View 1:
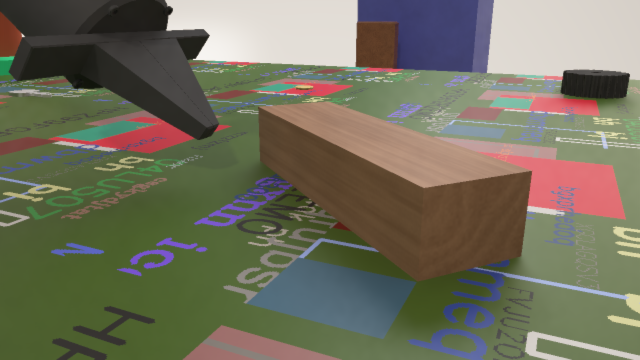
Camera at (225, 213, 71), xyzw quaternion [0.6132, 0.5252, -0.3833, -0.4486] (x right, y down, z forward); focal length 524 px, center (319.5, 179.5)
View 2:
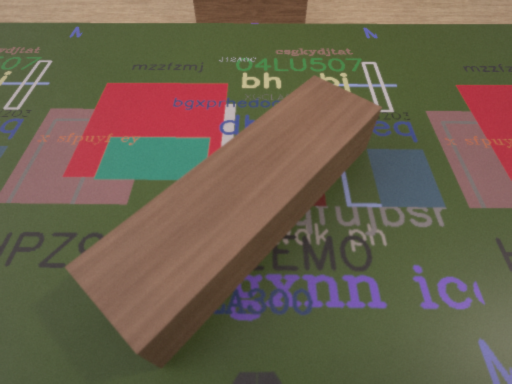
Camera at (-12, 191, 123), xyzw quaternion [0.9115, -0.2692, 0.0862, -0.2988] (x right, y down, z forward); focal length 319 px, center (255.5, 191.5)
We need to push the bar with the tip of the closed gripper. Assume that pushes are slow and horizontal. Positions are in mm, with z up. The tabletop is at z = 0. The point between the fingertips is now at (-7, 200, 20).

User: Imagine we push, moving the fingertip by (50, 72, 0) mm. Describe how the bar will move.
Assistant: It slides along with almost no turn.

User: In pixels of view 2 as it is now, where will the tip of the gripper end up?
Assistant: (262, 150)

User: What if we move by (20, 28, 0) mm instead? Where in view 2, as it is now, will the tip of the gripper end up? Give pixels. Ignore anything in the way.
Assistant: (261, 264)

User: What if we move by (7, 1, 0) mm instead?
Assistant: (277, 362)
